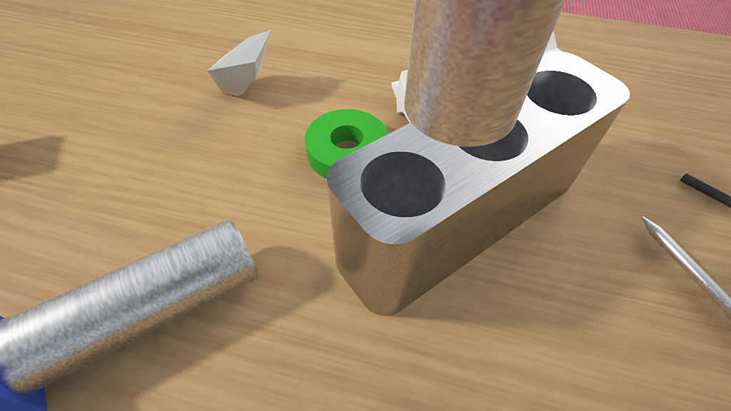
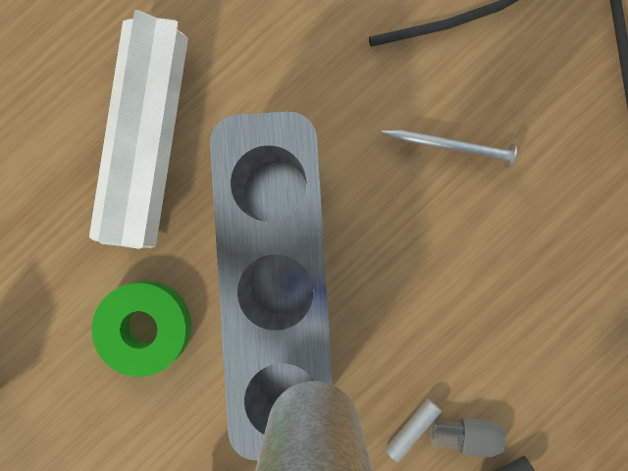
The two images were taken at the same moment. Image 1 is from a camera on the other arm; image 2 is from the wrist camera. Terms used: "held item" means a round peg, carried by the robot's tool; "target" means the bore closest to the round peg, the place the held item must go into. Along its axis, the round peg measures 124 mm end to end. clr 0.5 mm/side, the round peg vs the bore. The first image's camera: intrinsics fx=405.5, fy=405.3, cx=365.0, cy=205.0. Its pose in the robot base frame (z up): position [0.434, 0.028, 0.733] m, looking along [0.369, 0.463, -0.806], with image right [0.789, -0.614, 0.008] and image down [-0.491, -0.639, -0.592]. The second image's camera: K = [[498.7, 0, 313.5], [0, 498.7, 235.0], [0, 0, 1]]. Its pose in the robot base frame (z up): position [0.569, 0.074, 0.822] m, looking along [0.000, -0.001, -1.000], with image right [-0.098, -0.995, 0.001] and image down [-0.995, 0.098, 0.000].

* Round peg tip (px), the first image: (458, 110)
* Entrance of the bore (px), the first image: (402, 182)
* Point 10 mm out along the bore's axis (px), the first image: (405, 163)
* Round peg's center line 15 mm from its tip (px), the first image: (471, 62)
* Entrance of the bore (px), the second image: (282, 401)
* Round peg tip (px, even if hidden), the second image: (313, 425)
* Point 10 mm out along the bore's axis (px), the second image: (280, 410)
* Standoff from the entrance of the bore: 0.040 m
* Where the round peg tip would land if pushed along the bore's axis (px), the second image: (313, 387)
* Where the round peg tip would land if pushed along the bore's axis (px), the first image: (436, 199)

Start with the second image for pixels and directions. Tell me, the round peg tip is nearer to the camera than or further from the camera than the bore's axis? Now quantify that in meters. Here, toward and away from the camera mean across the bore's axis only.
0.007 m nearer

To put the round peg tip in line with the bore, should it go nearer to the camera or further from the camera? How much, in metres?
0.007 m further

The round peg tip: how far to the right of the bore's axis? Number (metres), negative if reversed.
0.012
